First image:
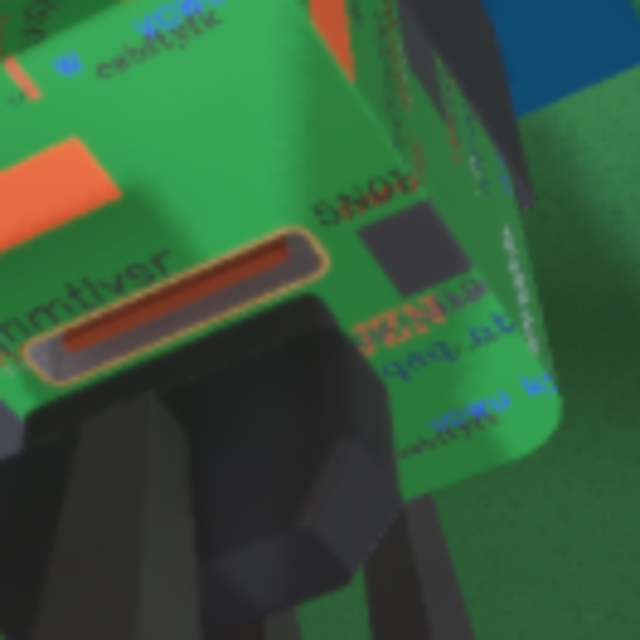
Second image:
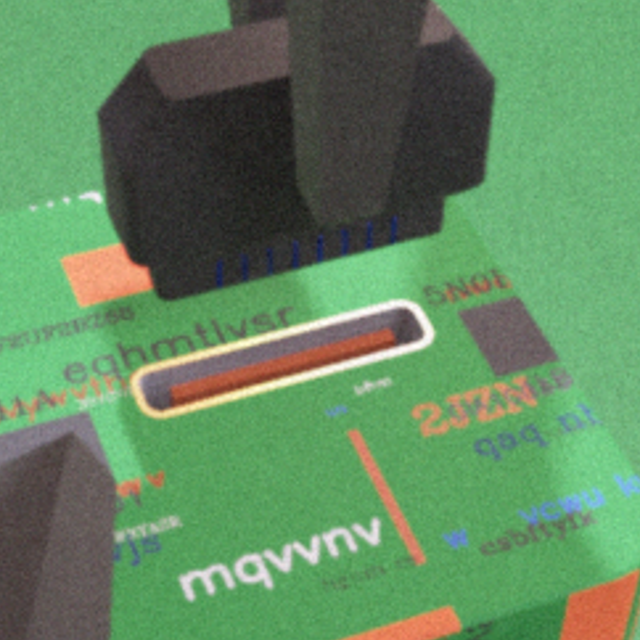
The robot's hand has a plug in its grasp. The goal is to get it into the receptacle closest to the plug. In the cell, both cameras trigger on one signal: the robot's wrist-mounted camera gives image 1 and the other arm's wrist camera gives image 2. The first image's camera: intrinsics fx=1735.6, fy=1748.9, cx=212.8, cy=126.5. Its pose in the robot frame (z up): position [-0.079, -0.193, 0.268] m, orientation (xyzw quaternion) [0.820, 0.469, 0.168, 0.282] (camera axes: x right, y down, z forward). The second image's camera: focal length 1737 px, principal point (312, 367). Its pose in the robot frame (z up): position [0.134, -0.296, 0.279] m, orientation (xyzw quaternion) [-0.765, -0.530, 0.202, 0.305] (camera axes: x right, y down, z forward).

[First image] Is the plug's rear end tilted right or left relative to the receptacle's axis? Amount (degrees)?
0°
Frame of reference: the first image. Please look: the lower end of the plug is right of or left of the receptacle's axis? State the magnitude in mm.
1 mm right
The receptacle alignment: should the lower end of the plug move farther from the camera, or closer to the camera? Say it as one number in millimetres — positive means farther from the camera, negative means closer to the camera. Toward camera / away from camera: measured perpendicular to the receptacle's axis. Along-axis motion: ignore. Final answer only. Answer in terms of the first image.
4
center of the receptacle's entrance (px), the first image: (172, 308)
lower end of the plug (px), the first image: (178, 370)
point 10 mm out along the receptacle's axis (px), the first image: (171, 387)
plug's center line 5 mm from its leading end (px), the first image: (177, 413)
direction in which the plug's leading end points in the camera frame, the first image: [-0.01, -0.62, 0.79]
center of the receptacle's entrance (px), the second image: (284, 357)
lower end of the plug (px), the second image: (297, 250)
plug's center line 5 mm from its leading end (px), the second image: (297, 213)
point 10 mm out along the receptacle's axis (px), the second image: (284, 287)
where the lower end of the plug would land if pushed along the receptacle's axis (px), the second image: (296, 332)
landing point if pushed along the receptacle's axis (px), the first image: (178, 279)
